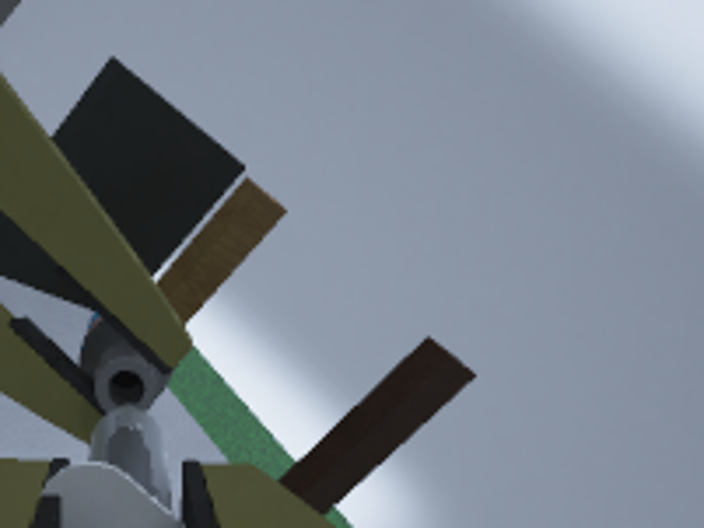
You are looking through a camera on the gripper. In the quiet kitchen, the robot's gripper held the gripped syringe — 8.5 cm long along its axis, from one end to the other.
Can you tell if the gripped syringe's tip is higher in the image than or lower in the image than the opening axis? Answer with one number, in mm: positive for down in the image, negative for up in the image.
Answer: 2.7

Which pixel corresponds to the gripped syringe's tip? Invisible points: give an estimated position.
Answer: [127, 413]

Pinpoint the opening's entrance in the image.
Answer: [125, 388]

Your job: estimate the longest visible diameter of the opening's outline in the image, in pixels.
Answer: 38

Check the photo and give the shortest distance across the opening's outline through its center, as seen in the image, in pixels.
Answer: 36

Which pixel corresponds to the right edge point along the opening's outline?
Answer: [144, 389]

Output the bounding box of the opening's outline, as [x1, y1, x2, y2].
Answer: [106, 370, 144, 407]

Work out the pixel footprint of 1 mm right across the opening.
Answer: 4.5

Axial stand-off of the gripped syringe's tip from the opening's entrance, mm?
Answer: Unclear when looking along the axis: about 7 to 26 mm. A look from the side would settle it.

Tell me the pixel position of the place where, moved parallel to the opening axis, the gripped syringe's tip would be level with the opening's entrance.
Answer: [127, 400]

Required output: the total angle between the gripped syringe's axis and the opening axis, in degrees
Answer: 0
